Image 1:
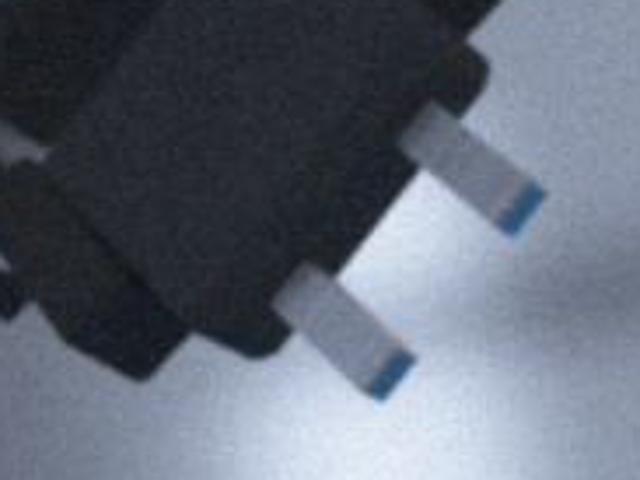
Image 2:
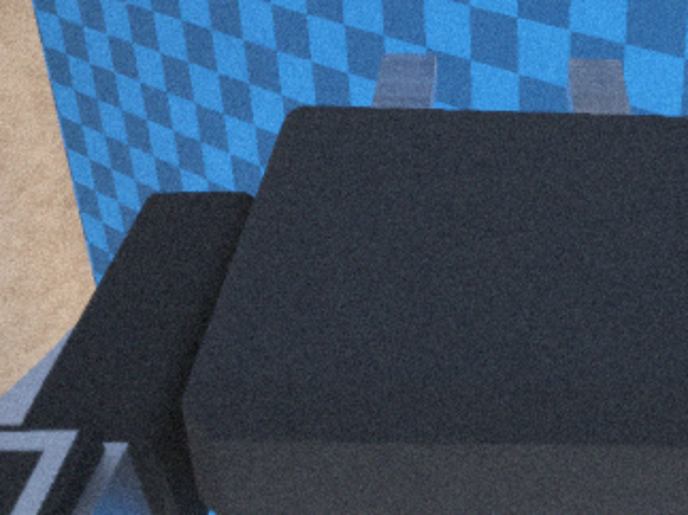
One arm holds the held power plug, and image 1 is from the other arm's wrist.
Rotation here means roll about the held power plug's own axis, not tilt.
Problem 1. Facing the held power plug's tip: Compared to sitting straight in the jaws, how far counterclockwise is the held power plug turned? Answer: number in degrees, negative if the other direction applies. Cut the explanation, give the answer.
+4
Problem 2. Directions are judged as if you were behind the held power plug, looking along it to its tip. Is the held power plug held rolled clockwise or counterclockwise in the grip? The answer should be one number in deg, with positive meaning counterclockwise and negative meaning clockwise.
-4
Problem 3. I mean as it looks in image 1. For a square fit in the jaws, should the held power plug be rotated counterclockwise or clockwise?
clockwise
